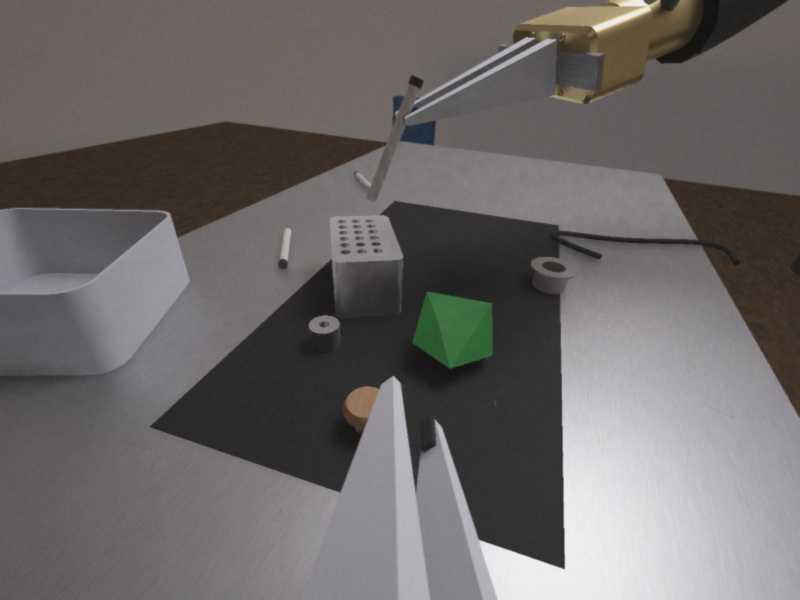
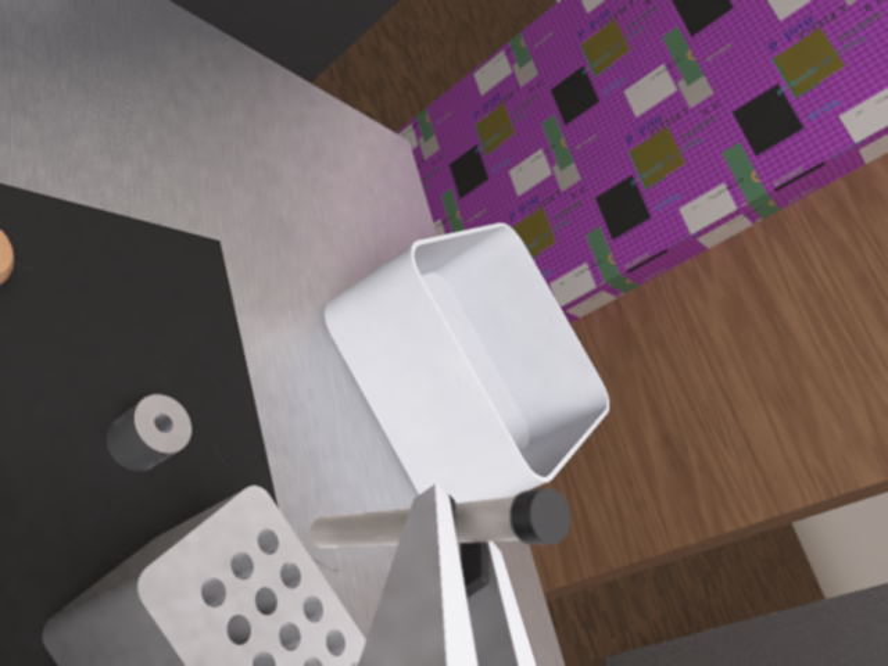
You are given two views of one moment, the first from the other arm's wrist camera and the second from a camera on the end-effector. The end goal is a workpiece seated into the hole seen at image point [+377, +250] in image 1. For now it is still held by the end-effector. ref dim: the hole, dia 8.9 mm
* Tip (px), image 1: (370, 200)
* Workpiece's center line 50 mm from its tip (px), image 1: (394, 137)
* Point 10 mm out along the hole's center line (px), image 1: (377, 240)
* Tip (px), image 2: (321, 532)
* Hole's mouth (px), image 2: (213, 592)
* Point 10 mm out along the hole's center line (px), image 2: (233, 583)
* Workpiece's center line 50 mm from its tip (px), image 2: (421, 525)
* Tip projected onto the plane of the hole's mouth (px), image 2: (224, 577)
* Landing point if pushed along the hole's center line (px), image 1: (371, 251)
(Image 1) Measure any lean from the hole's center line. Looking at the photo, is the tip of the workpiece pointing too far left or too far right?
It's pointing too far left.
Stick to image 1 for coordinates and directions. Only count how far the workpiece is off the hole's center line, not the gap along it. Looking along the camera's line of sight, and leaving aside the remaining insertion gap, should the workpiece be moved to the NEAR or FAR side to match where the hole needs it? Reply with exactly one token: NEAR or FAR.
FAR
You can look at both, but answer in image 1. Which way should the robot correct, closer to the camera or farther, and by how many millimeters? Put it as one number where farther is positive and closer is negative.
+1.9 mm
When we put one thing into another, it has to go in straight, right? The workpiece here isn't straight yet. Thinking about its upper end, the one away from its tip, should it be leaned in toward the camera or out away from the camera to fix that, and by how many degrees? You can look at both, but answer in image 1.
In toward the camera, 6 degrees.
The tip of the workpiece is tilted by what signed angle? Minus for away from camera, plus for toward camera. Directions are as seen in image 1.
+6°
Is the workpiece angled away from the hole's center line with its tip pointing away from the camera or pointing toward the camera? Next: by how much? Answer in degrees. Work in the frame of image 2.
Away, 20°
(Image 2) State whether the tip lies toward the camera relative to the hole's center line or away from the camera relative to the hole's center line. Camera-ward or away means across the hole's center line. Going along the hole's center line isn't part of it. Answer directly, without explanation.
Away
